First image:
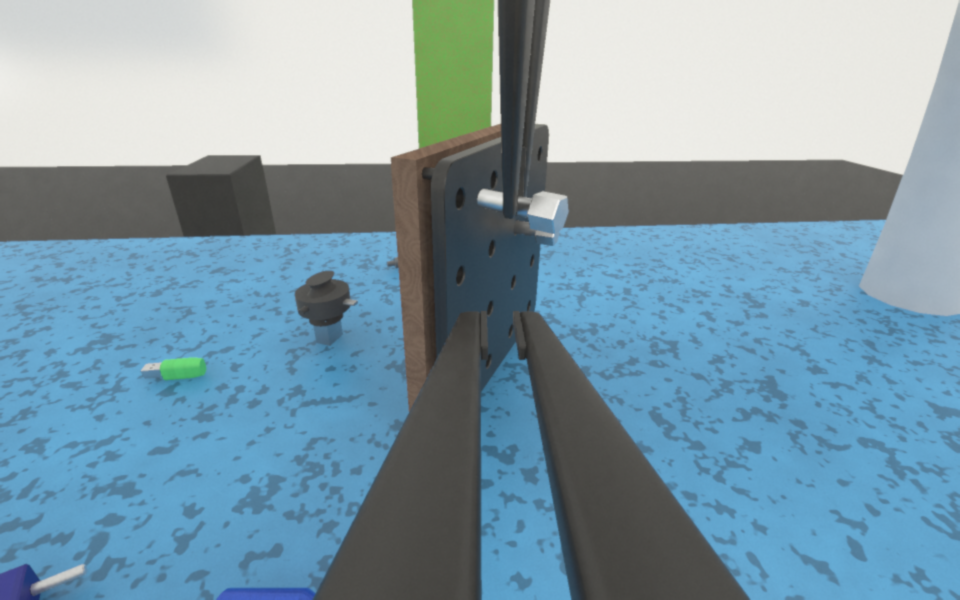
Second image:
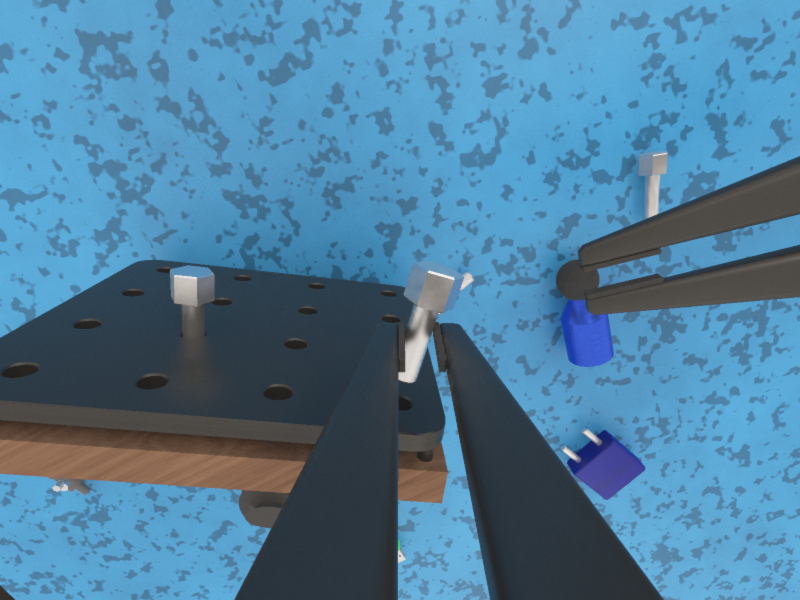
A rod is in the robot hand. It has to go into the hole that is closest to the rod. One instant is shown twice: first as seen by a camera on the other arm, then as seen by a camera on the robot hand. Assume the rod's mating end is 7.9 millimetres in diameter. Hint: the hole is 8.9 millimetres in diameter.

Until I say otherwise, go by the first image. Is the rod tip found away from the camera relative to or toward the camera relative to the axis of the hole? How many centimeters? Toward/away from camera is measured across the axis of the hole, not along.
Toward, 0.07 cm

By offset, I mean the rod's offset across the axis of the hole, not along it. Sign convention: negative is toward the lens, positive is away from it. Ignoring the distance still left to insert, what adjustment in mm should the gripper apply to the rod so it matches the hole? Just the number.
0.7

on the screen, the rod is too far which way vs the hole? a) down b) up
b

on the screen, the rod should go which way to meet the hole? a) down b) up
a

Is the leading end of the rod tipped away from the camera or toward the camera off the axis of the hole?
Away

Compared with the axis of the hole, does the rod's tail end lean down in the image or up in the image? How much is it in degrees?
Down, 4 deg

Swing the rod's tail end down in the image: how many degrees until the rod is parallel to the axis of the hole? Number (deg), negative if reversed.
-4
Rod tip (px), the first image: (480, 198)
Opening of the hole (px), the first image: (460, 198)
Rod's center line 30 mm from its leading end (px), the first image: (544, 211)
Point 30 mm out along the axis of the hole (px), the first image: (525, 207)
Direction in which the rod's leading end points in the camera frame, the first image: [-0.84, -0.28, 0.46]
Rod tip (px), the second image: (403, 378)
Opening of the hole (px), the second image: (398, 402)
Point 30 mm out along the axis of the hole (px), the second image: (411, 317)
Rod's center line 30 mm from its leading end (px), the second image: (432, 291)
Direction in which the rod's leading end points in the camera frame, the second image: [-0.28, 0.91, 0.31]
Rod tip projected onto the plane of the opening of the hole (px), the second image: (399, 404)
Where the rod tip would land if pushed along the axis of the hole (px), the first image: (460, 195)

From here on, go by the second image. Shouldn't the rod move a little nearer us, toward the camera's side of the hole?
No

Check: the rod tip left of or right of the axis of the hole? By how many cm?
Right, 0.04 cm

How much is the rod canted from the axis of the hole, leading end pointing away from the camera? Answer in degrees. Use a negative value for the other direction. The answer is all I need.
-3

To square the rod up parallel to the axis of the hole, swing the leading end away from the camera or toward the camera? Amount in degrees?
Away, 3 deg
